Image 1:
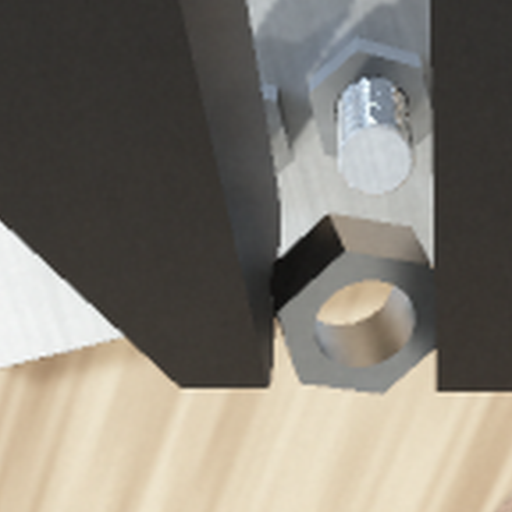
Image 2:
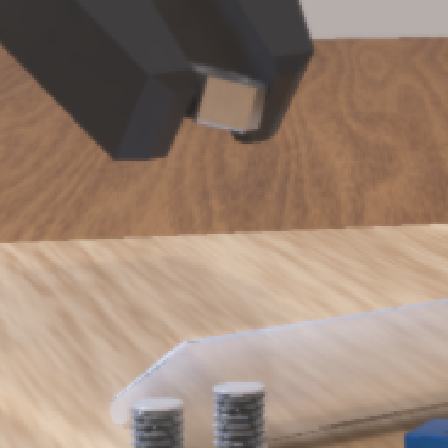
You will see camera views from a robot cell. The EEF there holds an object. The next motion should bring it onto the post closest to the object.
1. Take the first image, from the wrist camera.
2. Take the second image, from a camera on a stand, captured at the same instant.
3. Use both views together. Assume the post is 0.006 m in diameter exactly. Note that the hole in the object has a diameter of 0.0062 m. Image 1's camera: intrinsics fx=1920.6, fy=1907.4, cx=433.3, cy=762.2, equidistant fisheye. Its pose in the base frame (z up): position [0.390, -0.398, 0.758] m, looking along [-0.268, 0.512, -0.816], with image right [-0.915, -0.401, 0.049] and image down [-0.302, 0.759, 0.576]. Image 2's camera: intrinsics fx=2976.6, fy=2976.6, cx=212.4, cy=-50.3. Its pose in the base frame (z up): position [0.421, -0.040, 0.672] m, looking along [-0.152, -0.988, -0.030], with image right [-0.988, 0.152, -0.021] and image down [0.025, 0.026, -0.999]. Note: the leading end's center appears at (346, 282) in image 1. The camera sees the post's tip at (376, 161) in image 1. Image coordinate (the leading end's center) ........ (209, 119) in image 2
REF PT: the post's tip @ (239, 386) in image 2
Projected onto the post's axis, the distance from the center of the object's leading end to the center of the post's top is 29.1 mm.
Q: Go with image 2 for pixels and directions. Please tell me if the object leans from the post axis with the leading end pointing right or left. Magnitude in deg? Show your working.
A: Leading end at (209, 119)
10 mm back along its center line: (233, 30)
If it were straight, that would be at (207, 27)
The difference has a component of 25.4 px right
At about 9.26 px/mm, that's 25.4 / 9.26 = 2.7 mm
Its back end leans asin(2.7 / 10) = 16° that way, so its leading end points left
Final answer: left, 16°
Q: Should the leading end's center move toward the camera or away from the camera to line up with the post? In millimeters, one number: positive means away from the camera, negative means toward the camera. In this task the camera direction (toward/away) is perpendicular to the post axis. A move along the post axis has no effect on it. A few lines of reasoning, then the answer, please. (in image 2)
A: Image 2: leading end at (209, 119), post at (239, 386)
Image 1: leading end at (346, 282), post at (376, 161)
Let g be the gap along the axis, d the offset away from image 2's camera, and s the offset to the right in image 2
s ≈ -2.6 mm
In image 2 it looks 28.6 mm out along the axis: 0.98 g + 0.17 d = 28.6
In image 1 it looks 7.6 mm out along the axis: 0.3 g - 0.77 d + 0.56 s = 7.6
Solving: g = 29.2 mm, d = -0.4 mm
Final answer: 0.4
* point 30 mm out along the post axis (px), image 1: (386, 300)
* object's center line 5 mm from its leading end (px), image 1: (364, 323)
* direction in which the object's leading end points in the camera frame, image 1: [-0.26, -0.70, 0.67]
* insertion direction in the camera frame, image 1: [-0.05, -0.58, 0.82]
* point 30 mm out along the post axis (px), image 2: (233, 110)
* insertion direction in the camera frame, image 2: [0.02, 1.00, 0.03]
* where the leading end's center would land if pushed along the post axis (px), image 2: (215, 387)
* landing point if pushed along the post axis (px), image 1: (343, 150)
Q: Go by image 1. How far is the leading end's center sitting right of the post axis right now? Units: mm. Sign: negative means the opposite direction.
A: -2.5
